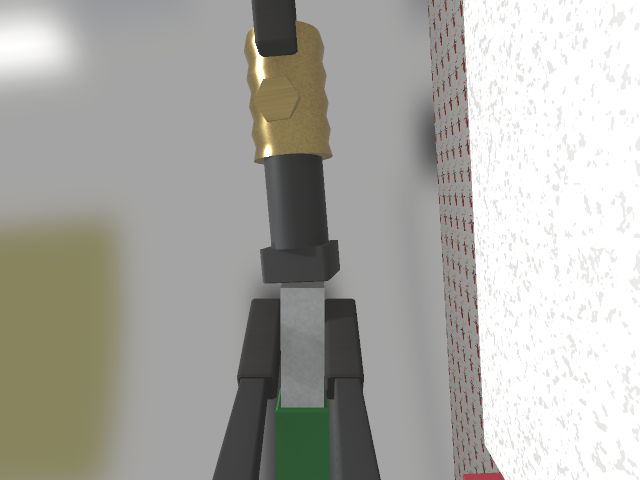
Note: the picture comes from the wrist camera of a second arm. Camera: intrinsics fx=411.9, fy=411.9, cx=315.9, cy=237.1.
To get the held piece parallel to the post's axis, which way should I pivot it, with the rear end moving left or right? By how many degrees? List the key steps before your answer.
Leading end at (303, 276)
50 mm back along its center line: (289, 108)
If it were straight, that would be at (303, 107)
The difference has a component of 13.7 px left
At about 3.41 px/mm, that's 13.7 / 3.41 = 4.0 mm
Its rear end leans asin(4.0 / 50) = 5° that way, so its leading end points right
=> 5 degrees right

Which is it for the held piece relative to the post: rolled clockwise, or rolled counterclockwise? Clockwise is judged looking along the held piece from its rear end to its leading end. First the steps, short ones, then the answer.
Across its leading end, its midline runs from (272, 277) to (335, 275)
Matched to the post, that would run from (271, 279) to (336, 273)
So it's rolled about 13° clockwise
=> Clockwise

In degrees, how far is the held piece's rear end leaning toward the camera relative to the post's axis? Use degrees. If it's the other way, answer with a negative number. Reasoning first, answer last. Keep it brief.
If it were straight, the held piece would be seen about 80° from end-on
It's seen about 81° from end-on
Its rear end leans 81 - 80 = 1° away from the camera, so its leading end points toward the camera
=> -1

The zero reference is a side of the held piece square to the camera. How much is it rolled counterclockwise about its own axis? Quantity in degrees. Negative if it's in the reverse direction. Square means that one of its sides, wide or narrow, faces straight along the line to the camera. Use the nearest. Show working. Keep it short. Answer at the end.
Across its leading end, its midline runs from (272, 277) to (335, 275)
Square to the camera, that would run from (271, 279) to (335, 273)
So it's rolled about 16° clockwise
=> -16

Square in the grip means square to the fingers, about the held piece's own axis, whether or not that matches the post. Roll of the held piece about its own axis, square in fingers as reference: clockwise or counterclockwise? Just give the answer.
Clockwise

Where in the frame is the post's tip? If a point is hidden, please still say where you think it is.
(303, 283)

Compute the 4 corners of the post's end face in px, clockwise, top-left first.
(283, 279), (323, 279), (324, 287), (280, 287)

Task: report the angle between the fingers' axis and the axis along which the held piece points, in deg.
0

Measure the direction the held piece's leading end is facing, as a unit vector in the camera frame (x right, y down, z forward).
[0.08, 0.99, 0.07]

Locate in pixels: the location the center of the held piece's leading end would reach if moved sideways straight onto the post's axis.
(303, 277)

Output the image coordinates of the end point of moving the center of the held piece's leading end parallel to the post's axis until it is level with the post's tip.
(303, 282)
